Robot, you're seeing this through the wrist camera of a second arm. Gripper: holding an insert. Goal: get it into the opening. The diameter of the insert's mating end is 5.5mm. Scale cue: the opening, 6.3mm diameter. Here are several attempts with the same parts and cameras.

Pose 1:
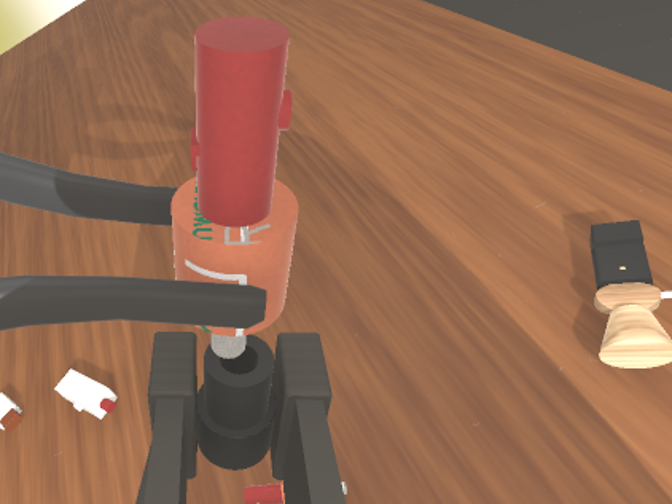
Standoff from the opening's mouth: 1 mm

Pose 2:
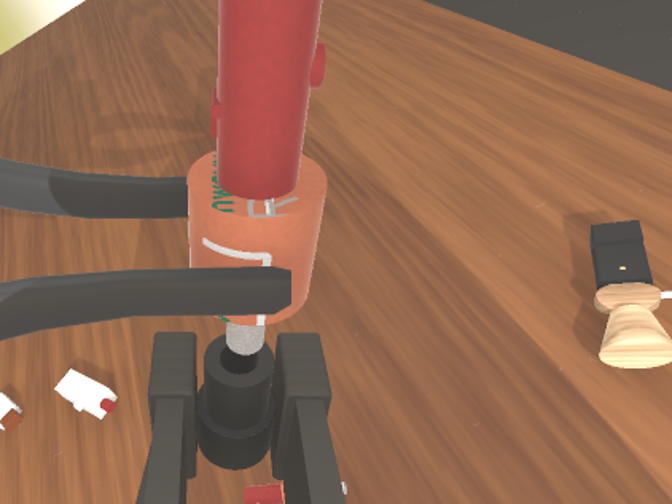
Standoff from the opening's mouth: 7 mm

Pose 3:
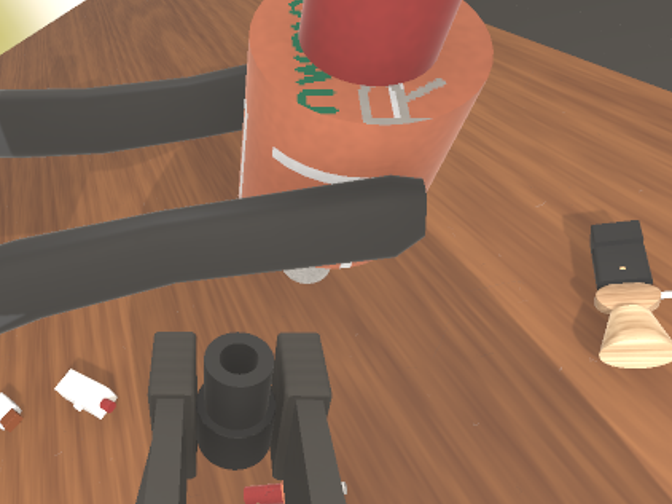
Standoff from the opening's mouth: 28 mm

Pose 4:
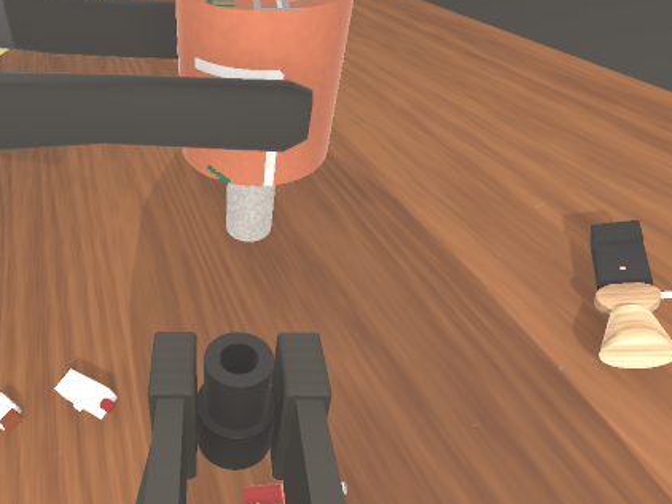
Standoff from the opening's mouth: 26 mm

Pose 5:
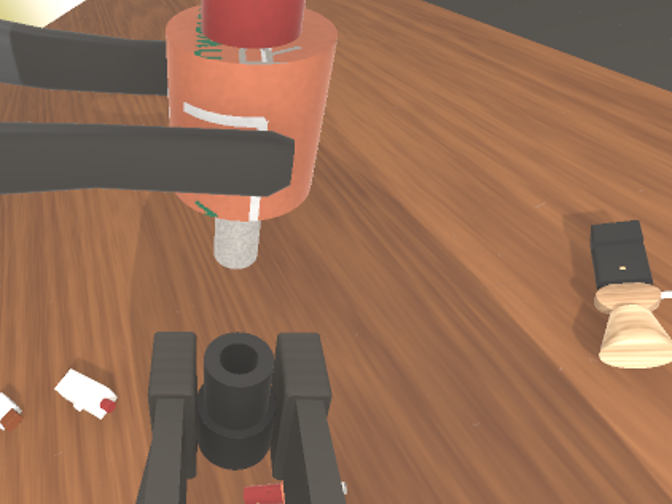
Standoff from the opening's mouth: 22 mm
